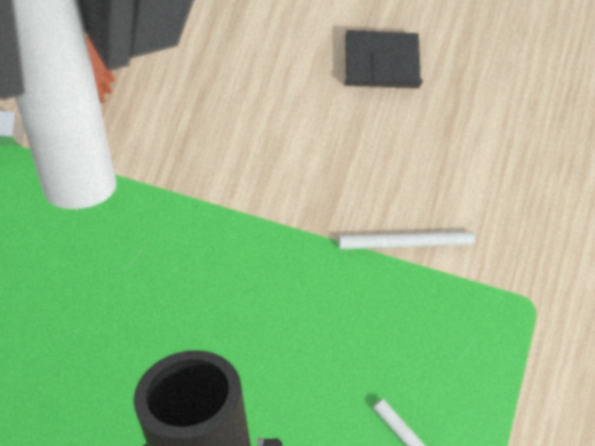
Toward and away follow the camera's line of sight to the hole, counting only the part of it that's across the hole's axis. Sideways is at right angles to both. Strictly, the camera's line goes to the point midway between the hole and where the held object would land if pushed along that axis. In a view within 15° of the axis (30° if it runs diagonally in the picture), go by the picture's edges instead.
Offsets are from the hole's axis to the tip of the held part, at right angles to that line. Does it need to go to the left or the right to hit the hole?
right
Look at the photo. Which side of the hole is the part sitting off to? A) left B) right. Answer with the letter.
A
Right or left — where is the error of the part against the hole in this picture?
Left
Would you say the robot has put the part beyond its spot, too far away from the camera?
Yes
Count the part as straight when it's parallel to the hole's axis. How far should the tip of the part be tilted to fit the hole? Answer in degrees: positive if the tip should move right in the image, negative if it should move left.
+3°
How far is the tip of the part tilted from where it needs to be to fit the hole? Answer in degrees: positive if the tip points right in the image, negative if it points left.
-3°
